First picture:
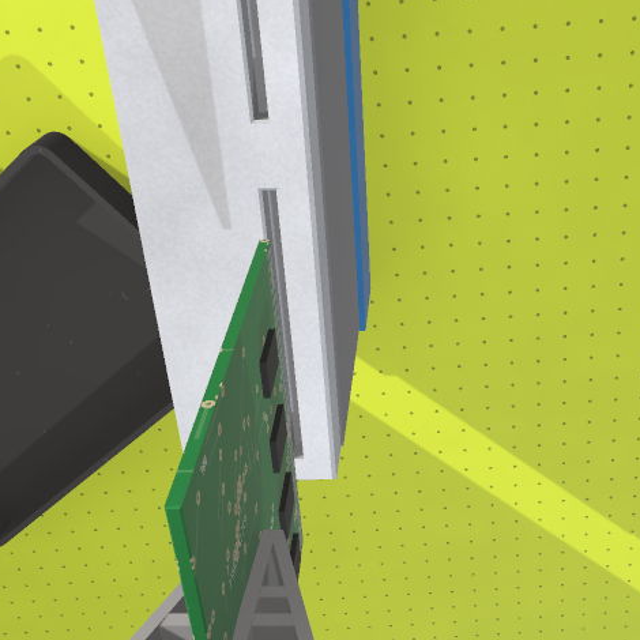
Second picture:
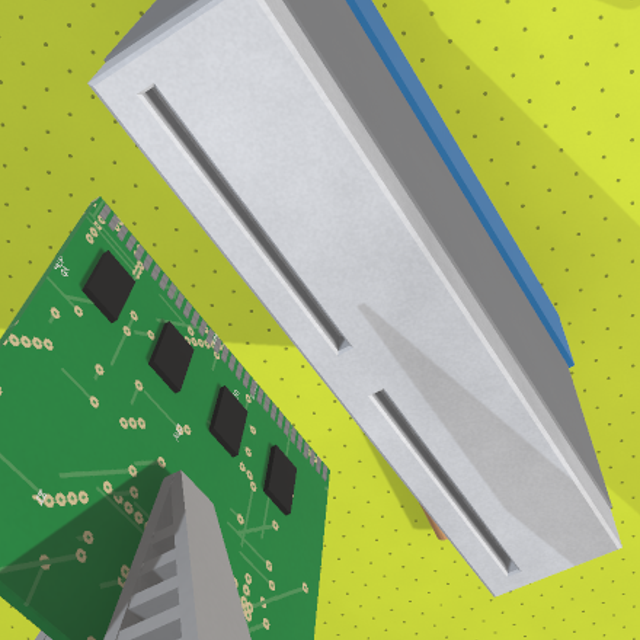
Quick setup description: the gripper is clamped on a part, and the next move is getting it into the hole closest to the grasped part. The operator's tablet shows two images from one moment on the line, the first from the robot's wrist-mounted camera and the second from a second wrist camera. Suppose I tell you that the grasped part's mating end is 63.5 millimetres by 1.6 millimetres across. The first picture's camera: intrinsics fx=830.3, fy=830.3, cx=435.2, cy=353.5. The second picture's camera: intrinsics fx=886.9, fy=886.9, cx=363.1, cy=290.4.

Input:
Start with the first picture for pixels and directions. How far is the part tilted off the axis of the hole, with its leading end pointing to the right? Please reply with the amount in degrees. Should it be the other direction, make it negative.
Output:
-1
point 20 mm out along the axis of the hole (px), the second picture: [240, 285]

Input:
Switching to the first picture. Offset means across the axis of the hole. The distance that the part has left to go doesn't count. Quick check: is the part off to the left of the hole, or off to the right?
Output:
It's off to the right.
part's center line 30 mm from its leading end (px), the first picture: [259, 523]
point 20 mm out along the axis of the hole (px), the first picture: [269, 391]
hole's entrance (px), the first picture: [284, 338]
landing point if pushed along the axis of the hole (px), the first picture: [305, 322]
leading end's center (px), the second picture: [222, 347]
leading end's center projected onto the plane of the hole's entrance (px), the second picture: [245, 257]
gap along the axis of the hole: 30.6 mm
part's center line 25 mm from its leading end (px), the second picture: [192, 450]

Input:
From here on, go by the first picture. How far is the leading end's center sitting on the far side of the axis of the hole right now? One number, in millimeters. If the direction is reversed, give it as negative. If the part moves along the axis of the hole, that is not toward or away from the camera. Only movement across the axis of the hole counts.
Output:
-5.0

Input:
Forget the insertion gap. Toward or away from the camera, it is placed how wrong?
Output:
Too much toward the camera
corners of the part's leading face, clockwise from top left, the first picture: [260, 245], [270, 245], [302, 535], [294, 535]
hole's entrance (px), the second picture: [253, 231]
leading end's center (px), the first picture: [284, 406]
